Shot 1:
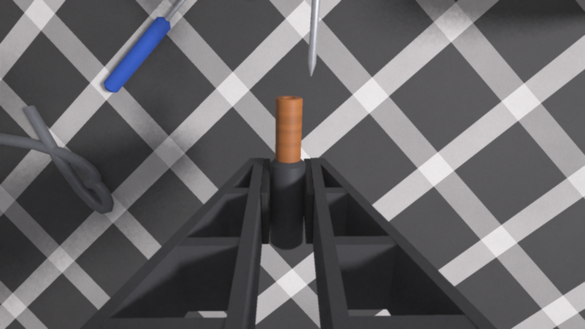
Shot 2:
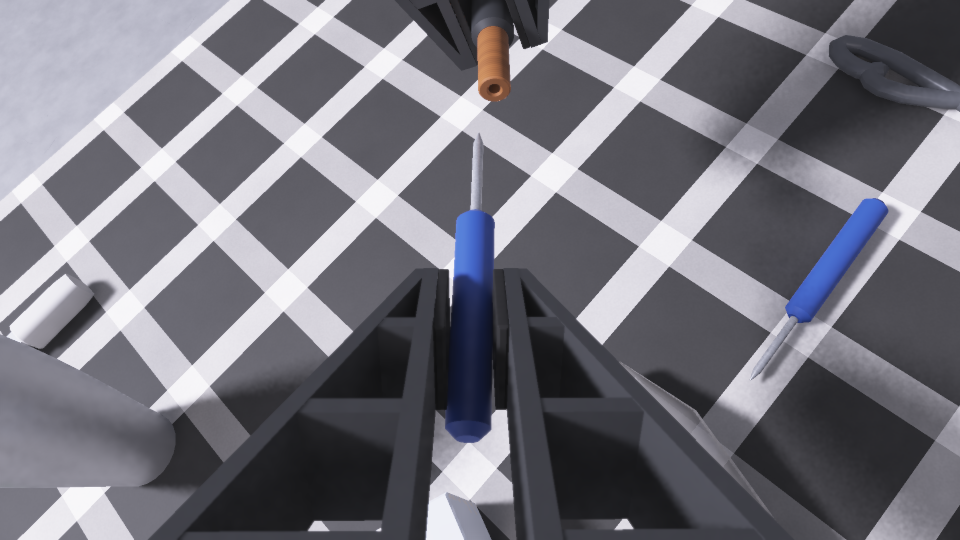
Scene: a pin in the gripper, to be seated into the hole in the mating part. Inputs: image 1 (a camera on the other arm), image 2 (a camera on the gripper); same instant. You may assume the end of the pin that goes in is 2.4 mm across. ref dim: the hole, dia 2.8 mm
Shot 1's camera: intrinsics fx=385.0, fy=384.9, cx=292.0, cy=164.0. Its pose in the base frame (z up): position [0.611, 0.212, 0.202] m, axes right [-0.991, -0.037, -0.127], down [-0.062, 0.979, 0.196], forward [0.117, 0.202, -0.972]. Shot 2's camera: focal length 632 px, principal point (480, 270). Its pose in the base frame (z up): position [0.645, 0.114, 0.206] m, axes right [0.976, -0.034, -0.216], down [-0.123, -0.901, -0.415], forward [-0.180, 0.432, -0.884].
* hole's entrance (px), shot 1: (289, 97)
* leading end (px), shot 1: (310, 75)
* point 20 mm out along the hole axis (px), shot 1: (290, 23)
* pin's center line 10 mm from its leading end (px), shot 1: (313, 40)
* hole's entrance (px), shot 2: (494, 90)
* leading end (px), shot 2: (478, 133)
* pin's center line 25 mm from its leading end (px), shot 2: (475, 215)
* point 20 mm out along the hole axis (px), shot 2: (496, 153)
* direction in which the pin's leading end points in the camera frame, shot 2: [0.03, -0.84, 0.54]
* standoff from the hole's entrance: 5.6 mm
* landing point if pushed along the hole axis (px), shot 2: (478, 116)
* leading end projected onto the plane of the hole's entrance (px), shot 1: (310, 94)
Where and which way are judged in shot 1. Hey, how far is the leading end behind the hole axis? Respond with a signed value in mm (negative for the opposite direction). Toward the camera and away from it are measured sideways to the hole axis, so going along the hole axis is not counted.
6.6
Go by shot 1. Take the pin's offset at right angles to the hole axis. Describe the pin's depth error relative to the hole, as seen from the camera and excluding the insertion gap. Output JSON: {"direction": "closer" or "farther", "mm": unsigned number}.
{"direction": "farther", "mm": 6.6}
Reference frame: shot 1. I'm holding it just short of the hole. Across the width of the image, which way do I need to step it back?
To the left.
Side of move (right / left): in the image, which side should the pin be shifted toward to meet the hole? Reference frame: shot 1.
Left
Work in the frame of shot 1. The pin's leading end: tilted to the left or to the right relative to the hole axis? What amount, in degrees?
2° left
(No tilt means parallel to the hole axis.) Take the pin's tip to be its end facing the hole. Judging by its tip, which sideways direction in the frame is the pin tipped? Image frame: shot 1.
Left
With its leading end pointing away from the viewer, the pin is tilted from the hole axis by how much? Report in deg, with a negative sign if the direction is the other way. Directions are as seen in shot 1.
1
